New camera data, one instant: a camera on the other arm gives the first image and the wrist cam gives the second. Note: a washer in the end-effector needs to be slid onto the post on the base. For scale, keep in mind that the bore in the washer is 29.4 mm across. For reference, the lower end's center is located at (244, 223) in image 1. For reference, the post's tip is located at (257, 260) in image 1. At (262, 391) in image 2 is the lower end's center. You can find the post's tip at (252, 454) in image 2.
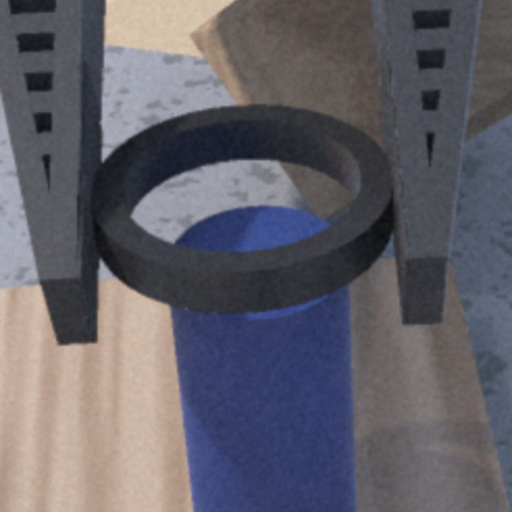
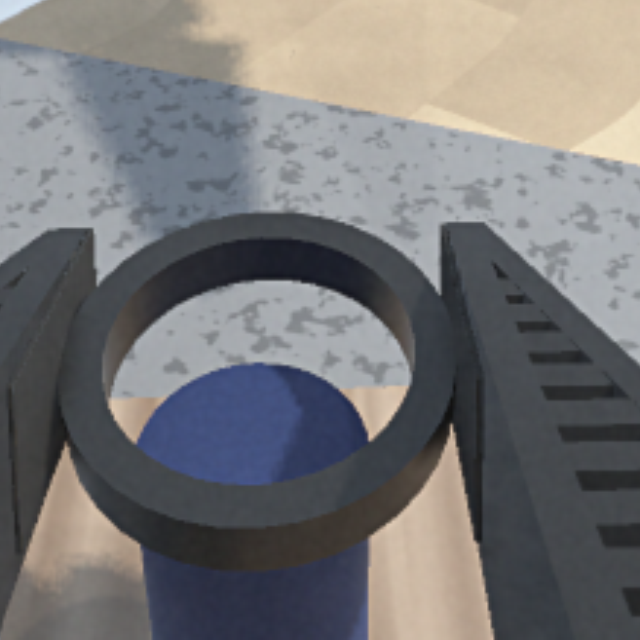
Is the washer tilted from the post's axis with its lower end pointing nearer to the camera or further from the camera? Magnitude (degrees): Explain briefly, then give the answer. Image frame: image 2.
If it were straight, the washer would be seen about 42° from end-on
It's seen about 40° from end-on
Its rear end leans 42 - 40 = 2° nearer to the camera, so its lower end points further from the camera
=> Further, 2°

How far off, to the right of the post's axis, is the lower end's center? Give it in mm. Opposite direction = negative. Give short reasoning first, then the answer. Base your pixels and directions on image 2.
Lower end at (262, 391), post at (252, 454)
Gap along the axis ≈ 7.1 mm
Pushed straight on, it lands at (264, 441)
Its miss has a component of 13.4 px to the right
Scale that way ≈ 10.12 px/mm
Offset = 13.4 / 10.12 = 1.3 mm
=> +1.3

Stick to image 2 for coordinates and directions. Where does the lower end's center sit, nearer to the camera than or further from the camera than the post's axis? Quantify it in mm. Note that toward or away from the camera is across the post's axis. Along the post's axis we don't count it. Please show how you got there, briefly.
Image 2: lower end at (262, 391), post at (252, 454)
Image 1: lower end at (244, 223), post at (257, 260)
Let g be the gap along the axis, d the offset away from image 2's camera, and s the offset to the right in image 2
s ≈ 1.3 mm
In image 2 it looks 5.5 mm out along the axis: 0.64 g + 0.77 d - 0.01 s = 5.5
In image 1 it looks 4.7 mm out along the axis: 0.78 g - 0.62 d - 0.04 s = 4.7
Solving: g = 7.1 mm, d = 1.3 mm
=> Further, 1.3 mm
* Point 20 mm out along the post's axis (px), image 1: (247, 130)
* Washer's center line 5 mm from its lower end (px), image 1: (242, 190)
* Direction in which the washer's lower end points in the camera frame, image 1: [0.05, 0.84, 0.54]
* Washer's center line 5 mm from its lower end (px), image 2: (260, 356)
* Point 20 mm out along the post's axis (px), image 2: (243, 303)
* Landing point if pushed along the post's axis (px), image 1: (247, 267)

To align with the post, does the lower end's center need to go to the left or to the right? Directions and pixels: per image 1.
Right

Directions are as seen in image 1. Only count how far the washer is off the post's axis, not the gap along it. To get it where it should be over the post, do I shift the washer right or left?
right
